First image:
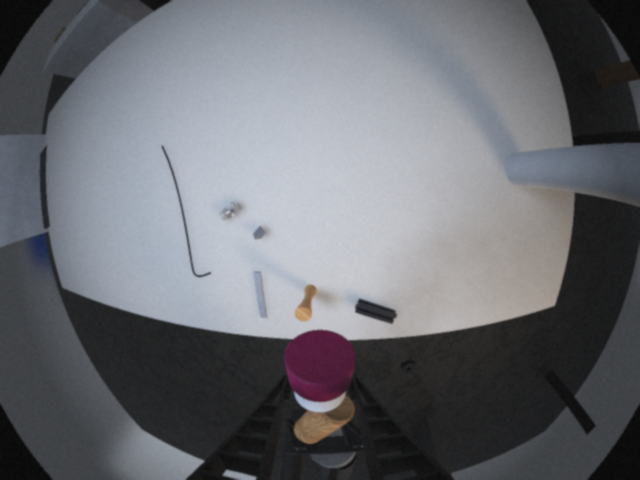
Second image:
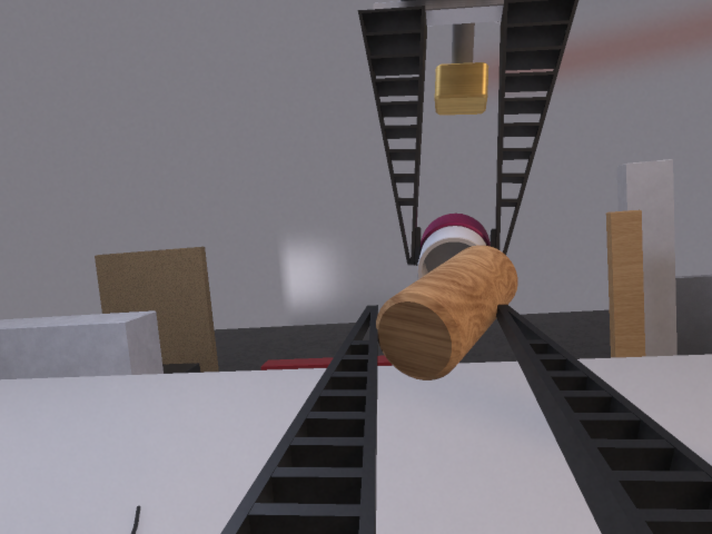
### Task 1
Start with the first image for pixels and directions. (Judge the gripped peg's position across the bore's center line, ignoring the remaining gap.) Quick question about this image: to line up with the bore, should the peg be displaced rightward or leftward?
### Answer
It should be displaced leftward.
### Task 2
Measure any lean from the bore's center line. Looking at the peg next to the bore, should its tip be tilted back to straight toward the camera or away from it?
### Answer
Its tip should be tilted back toward the camera.
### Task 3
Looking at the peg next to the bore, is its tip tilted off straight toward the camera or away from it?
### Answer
Its tip is tilted off away from the camera.
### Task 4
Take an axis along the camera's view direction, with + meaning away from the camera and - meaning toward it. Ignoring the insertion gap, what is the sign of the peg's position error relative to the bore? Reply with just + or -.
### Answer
-
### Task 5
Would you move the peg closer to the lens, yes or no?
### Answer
No
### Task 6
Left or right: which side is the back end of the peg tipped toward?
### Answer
Left
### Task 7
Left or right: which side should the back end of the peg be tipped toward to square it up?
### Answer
Right
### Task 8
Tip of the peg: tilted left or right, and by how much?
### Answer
Right by 20°
